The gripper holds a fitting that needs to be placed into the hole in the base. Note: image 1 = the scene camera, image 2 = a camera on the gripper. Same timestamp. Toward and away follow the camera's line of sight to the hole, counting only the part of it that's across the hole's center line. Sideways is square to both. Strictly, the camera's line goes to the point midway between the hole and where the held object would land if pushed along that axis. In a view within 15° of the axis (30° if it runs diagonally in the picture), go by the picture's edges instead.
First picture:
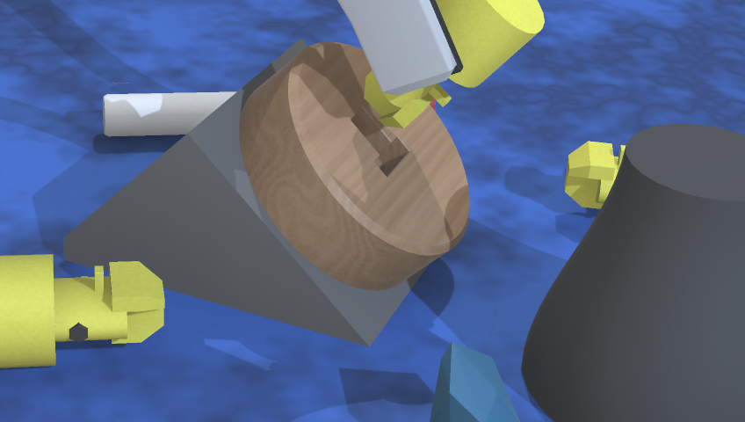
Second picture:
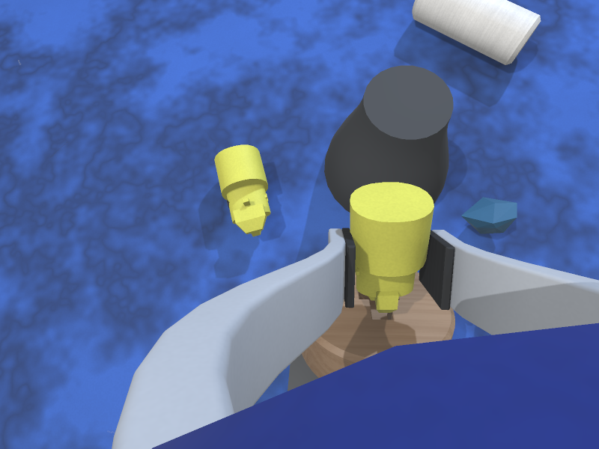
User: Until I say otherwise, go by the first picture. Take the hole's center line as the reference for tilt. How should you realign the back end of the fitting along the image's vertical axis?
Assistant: Tilt it down
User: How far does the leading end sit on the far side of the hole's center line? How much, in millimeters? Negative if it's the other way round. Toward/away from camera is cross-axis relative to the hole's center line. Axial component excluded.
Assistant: 0
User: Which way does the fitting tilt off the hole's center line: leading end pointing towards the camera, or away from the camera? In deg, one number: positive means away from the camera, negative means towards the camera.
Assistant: -2
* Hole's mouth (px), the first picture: [378, 138]
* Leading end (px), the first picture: [378, 107]
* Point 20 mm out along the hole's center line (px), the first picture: [440, 92]
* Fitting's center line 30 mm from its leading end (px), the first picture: [469, 24]
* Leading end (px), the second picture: [383, 304]
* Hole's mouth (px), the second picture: [380, 304]
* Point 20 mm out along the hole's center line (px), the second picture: [385, 259]
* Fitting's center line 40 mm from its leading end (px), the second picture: [390, 204]
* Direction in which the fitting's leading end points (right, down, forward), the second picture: [0.07, 0.83, 0.55]
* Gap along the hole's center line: 5 mm
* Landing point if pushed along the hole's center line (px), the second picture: [381, 315]
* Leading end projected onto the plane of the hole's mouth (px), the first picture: [362, 119]
